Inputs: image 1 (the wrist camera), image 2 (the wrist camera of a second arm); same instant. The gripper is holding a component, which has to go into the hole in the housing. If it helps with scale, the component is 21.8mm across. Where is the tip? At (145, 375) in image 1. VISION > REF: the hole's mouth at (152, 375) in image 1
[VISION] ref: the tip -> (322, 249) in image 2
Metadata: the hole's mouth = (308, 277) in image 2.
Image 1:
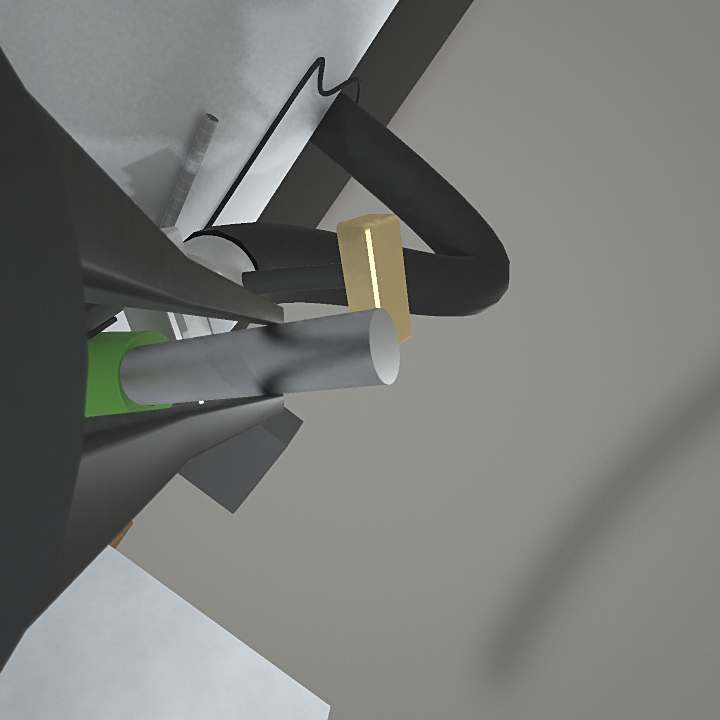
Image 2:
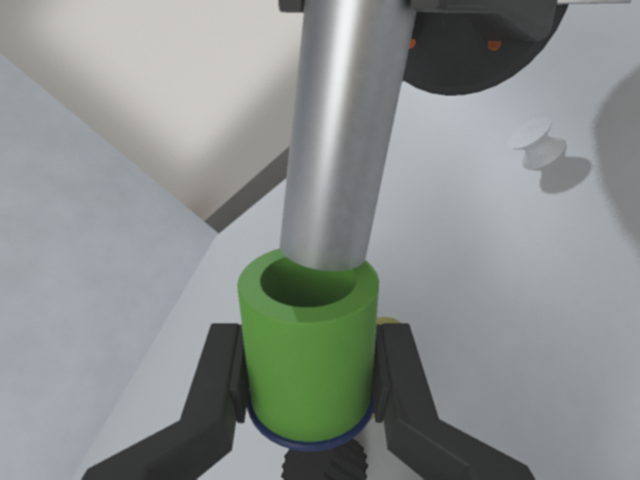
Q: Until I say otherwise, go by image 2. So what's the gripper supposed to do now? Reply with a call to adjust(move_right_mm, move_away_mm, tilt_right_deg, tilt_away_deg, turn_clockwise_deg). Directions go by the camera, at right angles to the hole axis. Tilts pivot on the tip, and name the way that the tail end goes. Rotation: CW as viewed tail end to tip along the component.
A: adjust(-3.7, -6.7, -8, -3, 0)
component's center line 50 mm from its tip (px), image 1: (258, 361)
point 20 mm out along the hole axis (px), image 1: (196, 376)
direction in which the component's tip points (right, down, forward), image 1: [-0.90, 0.10, 0.43]
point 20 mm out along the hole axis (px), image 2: (306, 200)
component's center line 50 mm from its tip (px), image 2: (357, 26)
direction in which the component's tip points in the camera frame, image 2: [-0.13, 0.90, 0.42]
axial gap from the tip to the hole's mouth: 4 mm
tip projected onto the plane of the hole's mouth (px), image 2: (323, 262)
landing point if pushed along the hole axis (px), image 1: (137, 375)
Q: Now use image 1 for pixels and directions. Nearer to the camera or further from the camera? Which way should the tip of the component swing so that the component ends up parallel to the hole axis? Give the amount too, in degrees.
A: nearer, 7°
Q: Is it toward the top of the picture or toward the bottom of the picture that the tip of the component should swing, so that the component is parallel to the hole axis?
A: up
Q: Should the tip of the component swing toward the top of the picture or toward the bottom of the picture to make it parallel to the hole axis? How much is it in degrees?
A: up, 6°
